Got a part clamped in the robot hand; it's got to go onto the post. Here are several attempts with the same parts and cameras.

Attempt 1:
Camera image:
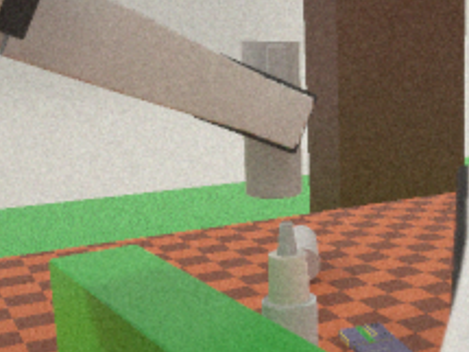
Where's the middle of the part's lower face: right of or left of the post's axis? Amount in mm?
4 mm left

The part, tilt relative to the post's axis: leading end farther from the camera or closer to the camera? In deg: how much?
1 degree farther

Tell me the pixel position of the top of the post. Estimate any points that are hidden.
(286, 223)

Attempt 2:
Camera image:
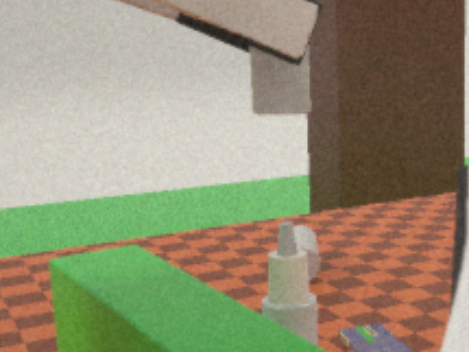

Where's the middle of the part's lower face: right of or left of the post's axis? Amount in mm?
0 mm

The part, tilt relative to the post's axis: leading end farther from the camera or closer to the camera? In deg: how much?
0 degrees

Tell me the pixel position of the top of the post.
(286, 223)

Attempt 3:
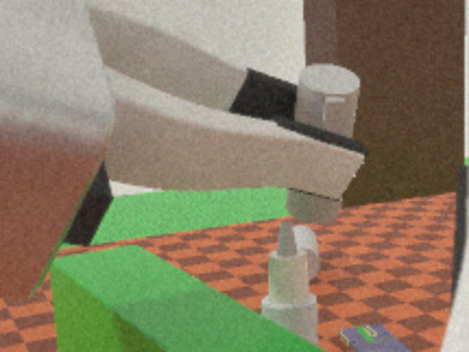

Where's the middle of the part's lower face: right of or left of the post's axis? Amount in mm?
9 mm right

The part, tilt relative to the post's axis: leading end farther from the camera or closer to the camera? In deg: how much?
26 degrees farther

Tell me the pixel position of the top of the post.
(286, 223)

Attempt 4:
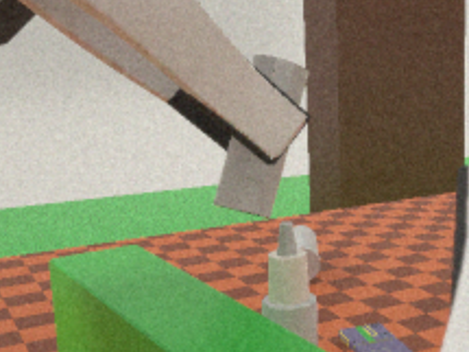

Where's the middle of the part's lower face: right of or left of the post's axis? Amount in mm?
14 mm left

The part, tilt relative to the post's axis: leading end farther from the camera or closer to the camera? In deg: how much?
14 degrees closer

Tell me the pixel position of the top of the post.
(286, 223)

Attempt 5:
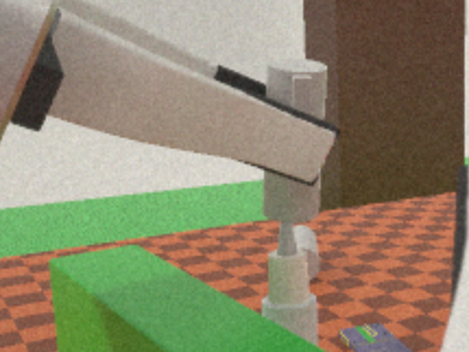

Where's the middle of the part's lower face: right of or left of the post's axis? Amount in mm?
2 mm right

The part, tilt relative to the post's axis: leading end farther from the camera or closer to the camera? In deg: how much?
11 degrees farther

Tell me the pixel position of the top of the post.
(286, 223)

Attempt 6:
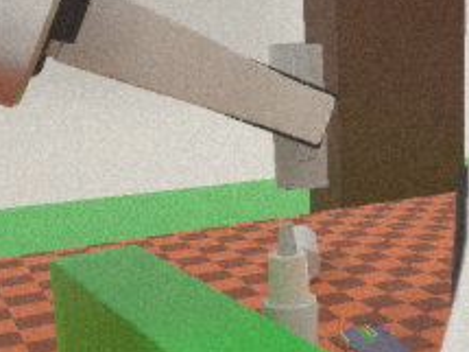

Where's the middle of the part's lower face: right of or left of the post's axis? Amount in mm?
6 mm right

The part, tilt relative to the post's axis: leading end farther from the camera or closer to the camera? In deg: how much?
7 degrees closer

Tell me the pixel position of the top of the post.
(286, 223)

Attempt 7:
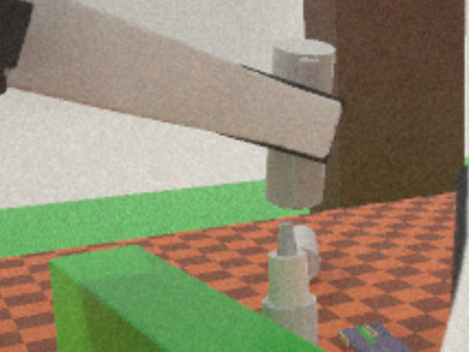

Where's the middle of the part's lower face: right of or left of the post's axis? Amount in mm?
3 mm right

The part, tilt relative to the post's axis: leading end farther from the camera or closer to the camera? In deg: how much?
14 degrees farther

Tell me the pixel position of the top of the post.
(286, 223)

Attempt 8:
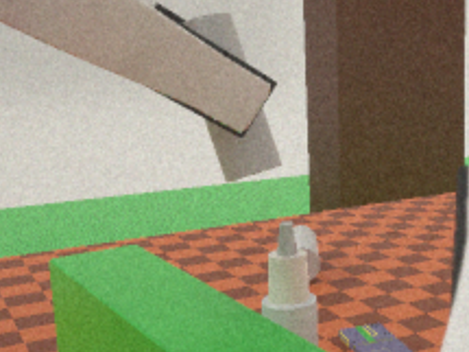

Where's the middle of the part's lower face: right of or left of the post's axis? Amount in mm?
9 mm left

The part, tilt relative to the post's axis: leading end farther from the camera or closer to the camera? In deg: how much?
10 degrees closer

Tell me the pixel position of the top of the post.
(286, 223)
